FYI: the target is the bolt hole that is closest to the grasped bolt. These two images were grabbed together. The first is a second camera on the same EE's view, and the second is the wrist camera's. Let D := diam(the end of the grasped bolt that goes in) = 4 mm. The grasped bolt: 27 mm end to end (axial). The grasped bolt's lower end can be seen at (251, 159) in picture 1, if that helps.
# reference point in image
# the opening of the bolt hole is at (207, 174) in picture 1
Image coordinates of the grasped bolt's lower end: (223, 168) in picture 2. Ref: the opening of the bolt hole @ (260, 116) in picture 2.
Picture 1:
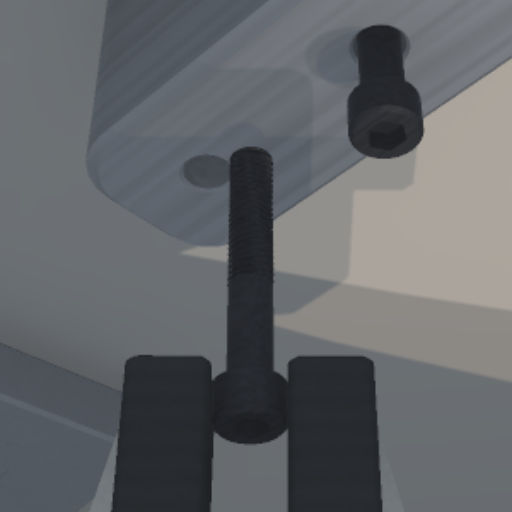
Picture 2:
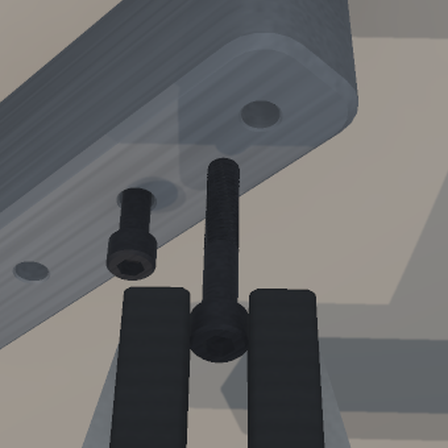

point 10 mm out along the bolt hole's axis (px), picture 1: (203, 253)
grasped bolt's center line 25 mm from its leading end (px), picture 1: (249, 403)
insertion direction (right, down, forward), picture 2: [0.01, -0.73, 0.69]
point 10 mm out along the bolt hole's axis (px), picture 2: (261, 178)
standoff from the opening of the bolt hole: 3.5 mm
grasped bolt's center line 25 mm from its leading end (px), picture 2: (219, 329)
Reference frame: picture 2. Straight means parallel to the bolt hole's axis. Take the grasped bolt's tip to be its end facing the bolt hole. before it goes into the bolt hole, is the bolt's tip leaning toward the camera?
no
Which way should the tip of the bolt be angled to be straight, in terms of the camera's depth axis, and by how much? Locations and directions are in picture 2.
Toward the camera, 6°
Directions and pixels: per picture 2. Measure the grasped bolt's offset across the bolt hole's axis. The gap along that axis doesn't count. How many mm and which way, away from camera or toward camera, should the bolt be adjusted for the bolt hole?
5.5 mm toward the camera.
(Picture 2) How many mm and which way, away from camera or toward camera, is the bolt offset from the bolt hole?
5.5 mm away from the camera.
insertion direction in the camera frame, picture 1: [0.01, -0.73, 0.69]
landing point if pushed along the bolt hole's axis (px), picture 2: (224, 148)
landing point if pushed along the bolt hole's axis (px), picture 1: (251, 132)
